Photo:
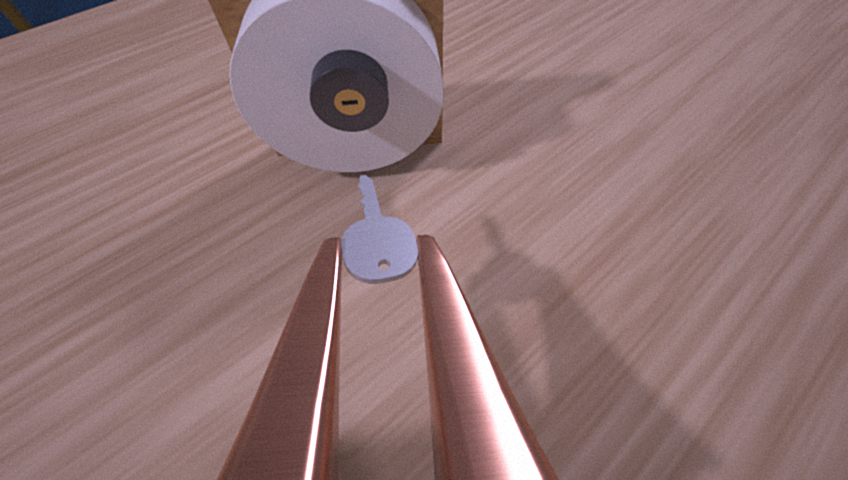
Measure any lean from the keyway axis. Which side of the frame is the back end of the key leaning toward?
Right

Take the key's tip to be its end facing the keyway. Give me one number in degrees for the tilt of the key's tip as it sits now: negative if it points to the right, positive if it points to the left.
+9°

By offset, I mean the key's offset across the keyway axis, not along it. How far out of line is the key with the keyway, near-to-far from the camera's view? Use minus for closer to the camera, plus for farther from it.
+8.8 mm

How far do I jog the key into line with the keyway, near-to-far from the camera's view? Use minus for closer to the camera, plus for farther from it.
-8.8 mm

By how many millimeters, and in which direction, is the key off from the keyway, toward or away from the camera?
8.8 mm away from the camera

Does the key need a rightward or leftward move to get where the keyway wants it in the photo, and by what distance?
Leftward, 5.3 mm

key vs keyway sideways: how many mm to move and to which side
5.3 mm, left

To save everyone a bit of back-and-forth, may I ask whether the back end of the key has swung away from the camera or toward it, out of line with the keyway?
Toward
